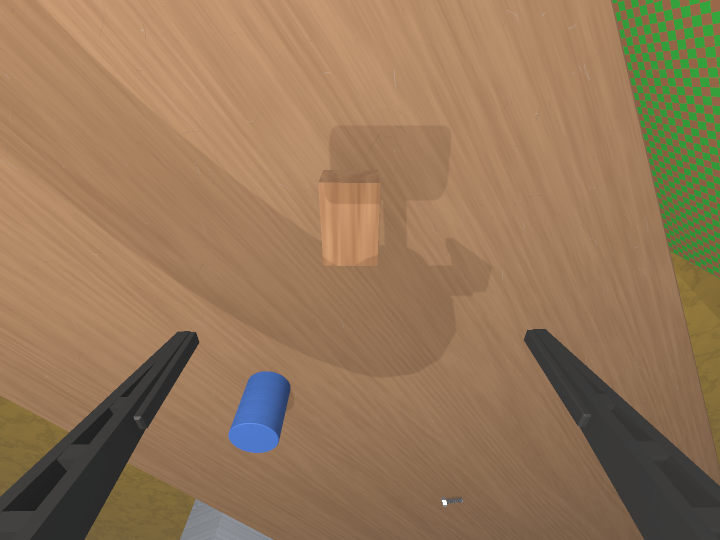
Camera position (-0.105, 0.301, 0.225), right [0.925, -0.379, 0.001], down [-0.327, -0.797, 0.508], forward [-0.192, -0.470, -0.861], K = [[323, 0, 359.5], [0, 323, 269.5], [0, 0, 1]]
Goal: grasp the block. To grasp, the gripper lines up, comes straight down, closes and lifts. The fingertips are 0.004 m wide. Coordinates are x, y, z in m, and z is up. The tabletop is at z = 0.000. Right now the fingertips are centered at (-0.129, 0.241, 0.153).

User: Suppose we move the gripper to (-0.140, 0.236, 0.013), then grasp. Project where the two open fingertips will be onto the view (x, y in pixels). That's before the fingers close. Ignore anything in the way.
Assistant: (277, 206) and (418, 205)

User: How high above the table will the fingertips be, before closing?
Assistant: 0.013 m

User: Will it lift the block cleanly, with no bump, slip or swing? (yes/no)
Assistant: yes
